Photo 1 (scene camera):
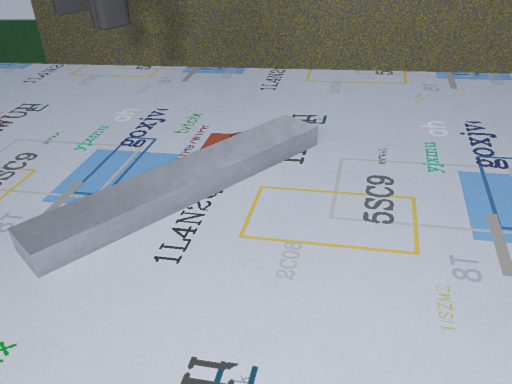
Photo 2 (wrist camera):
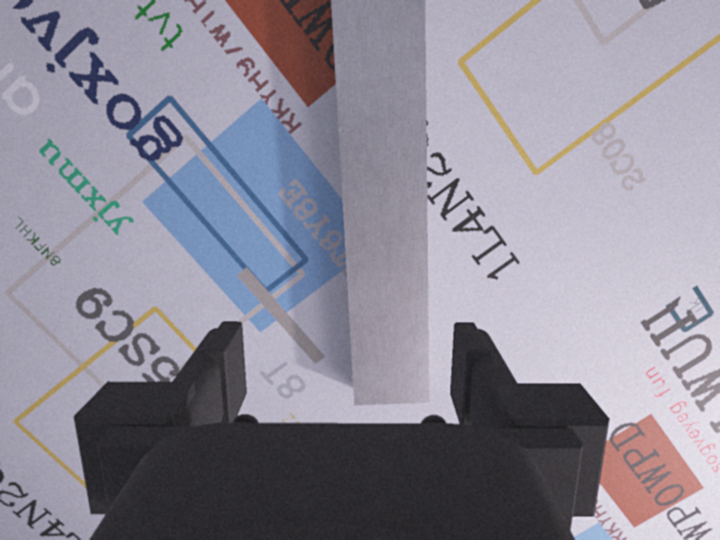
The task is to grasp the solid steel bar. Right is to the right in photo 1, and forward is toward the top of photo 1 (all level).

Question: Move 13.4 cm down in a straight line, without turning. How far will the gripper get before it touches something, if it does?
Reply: About 12.8 cm
